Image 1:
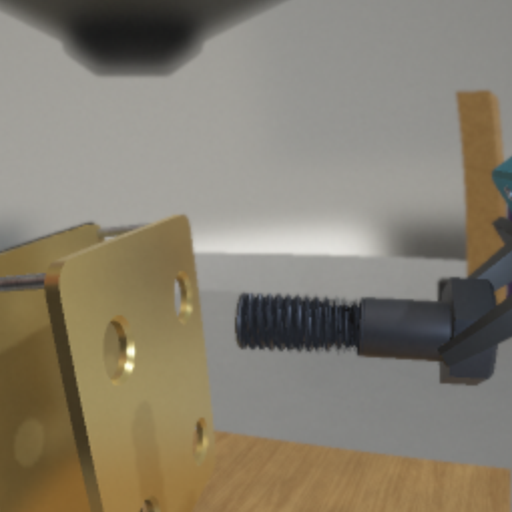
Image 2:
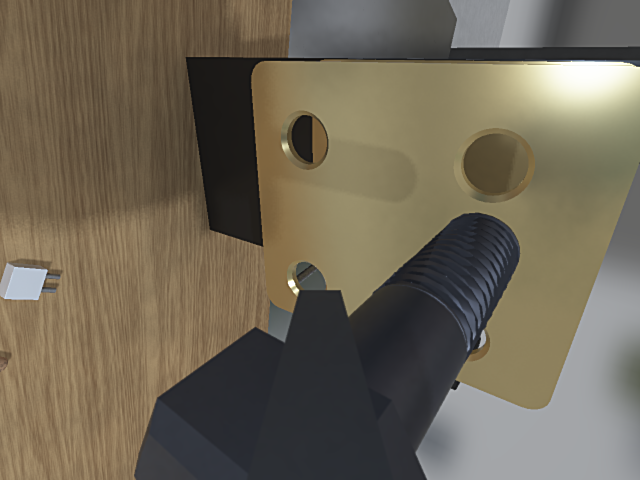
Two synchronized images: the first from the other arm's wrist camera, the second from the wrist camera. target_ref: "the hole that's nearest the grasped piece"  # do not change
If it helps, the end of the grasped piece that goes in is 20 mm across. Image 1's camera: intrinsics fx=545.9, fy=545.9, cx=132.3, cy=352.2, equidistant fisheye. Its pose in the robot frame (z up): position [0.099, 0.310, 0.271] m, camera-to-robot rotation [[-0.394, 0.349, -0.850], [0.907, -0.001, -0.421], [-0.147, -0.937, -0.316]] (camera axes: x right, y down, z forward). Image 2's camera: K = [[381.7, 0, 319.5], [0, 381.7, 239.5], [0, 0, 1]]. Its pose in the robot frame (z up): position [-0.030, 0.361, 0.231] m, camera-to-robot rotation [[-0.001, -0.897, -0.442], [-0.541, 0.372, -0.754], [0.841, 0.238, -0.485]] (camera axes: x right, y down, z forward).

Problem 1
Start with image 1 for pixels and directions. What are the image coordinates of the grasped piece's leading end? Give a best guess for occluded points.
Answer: (241,320)
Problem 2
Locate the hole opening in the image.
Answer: (119,350)
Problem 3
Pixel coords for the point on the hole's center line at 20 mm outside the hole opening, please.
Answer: (172,350)
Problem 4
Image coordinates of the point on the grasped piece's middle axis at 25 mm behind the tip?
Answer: (314,324)
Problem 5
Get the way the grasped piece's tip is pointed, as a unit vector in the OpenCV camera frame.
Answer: [-0.91, -0.06, 0.40]
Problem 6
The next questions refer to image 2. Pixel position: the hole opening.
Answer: (492,166)
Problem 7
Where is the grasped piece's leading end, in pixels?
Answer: (479,248)
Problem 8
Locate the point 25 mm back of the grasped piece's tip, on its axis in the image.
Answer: (444,292)
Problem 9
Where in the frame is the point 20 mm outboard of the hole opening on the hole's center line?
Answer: (478,182)
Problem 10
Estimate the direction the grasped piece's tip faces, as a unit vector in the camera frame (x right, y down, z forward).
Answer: [0.59, -0.35, 0.72]
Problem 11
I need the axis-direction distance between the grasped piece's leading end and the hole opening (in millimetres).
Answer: 42.4
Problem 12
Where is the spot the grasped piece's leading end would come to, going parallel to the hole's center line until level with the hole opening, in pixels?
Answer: (507,199)
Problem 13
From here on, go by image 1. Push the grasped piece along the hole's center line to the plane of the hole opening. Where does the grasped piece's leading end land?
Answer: (128,323)
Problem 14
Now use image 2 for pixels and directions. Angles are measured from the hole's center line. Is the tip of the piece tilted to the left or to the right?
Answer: The tip is tilted to the right.
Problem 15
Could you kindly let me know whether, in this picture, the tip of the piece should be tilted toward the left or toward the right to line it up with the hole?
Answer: The tip should be tilted toward the left.
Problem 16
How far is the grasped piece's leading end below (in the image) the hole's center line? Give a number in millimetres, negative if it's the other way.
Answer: +10.4
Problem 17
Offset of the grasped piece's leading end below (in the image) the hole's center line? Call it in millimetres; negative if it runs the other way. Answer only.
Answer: +10.4
